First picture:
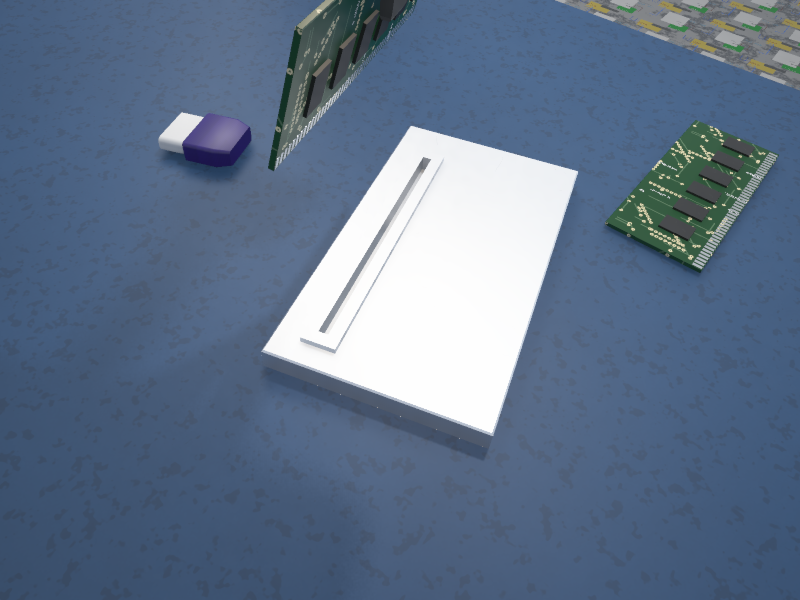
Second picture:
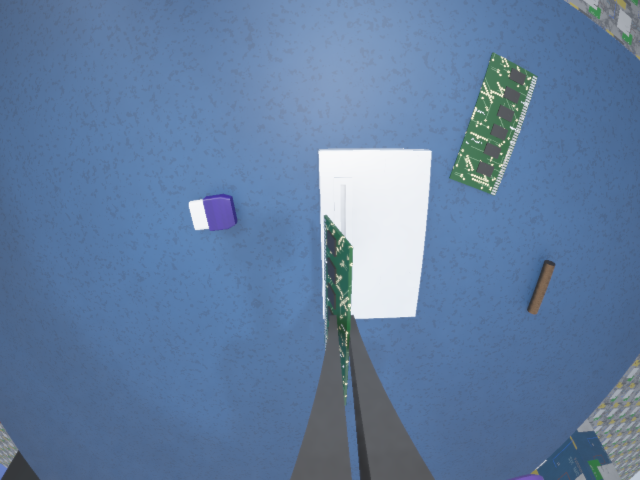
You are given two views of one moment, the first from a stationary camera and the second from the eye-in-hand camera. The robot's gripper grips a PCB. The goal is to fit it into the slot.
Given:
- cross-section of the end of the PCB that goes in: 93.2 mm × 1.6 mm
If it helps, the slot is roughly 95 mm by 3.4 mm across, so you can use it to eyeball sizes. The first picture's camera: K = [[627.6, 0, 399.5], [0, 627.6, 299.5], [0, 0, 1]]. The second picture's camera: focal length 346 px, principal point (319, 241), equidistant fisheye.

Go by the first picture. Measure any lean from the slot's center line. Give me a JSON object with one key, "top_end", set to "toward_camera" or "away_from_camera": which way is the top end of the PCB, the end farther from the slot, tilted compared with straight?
{"top_end": "toward_camera"}
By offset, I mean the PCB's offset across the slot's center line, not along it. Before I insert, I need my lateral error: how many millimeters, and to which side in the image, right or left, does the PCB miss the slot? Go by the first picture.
10.6 mm, left
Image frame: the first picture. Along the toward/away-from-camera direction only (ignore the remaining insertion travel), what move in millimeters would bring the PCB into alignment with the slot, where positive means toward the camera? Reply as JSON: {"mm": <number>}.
{"mm": 5.0}
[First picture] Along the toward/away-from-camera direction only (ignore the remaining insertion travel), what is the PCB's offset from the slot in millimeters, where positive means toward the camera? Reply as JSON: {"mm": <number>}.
{"mm": -5.0}
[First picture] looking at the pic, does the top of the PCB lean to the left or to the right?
right
